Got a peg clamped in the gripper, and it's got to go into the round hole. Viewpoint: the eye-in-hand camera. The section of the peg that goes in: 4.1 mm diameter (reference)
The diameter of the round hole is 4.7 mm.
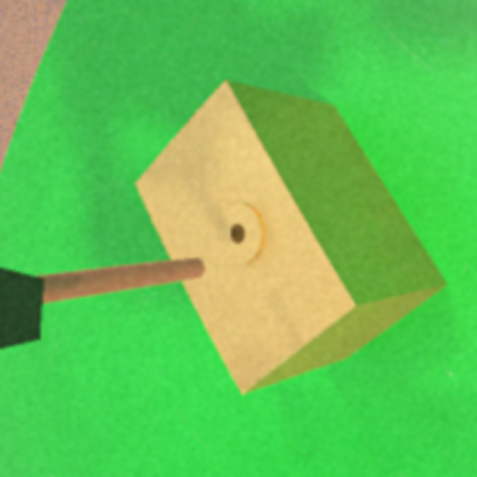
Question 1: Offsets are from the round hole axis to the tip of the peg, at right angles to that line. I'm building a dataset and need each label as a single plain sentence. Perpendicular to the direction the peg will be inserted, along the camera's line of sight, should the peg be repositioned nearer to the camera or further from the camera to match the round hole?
It should be repositioned further from the camera.
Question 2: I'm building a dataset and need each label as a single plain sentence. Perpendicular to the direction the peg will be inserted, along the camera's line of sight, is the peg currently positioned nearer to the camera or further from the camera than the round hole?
It is positioned nearer to the camera.
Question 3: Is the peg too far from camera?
No
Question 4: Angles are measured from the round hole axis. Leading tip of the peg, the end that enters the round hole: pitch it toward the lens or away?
Toward the lens
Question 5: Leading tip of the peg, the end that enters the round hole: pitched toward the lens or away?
Away
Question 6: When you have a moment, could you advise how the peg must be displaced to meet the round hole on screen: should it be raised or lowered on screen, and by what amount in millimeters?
Raised, 6.5 mm
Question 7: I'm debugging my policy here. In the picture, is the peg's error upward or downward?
Downward
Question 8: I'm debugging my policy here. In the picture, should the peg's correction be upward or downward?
Upward
